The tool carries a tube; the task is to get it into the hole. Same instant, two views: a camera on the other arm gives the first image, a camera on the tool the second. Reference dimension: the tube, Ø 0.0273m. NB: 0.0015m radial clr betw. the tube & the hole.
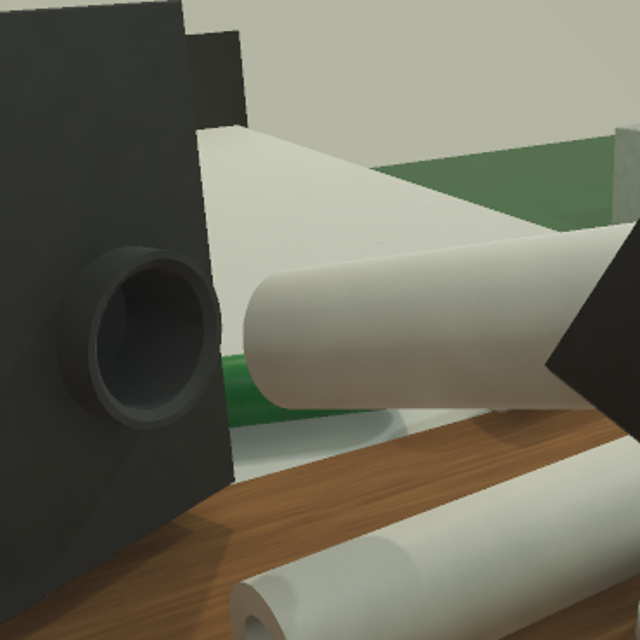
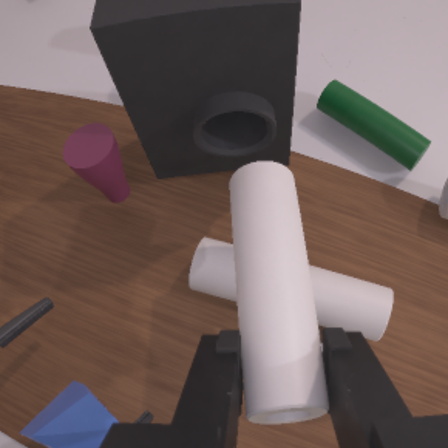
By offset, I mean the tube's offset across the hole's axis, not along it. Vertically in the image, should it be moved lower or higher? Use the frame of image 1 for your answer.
Lower
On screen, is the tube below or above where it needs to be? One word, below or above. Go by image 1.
above
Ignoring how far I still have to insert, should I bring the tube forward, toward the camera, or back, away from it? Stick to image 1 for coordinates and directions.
I should bring it forward.
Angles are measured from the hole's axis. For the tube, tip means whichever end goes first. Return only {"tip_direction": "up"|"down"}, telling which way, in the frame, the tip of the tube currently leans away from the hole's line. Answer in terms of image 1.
{"tip_direction": "down"}
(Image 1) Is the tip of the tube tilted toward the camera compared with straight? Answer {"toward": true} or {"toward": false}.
{"toward": false}
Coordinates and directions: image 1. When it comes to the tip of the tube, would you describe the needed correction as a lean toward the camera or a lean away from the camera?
Toward
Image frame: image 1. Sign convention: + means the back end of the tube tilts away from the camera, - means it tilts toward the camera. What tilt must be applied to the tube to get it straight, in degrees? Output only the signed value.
+5.2
